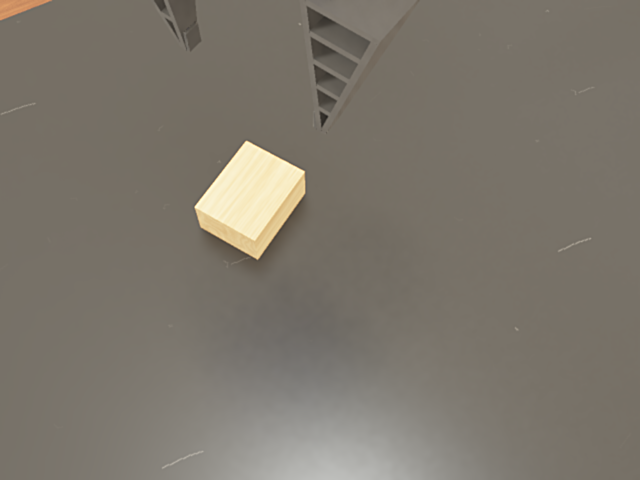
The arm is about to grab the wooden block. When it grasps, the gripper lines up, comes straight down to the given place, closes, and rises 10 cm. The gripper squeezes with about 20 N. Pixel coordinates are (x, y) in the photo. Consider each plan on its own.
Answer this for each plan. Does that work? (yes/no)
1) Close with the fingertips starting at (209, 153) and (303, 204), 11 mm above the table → yes
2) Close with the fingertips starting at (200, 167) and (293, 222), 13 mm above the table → yes
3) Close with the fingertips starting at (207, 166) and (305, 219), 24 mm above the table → yes
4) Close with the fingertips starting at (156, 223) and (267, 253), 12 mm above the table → no
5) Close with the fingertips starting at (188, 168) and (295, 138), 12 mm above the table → no
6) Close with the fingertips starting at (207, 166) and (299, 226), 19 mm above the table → yes
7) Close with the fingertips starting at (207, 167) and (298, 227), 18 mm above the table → yes
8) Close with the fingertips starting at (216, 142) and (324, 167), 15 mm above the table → no
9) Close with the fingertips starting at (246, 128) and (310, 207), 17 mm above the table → no
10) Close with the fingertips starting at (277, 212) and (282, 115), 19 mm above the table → no
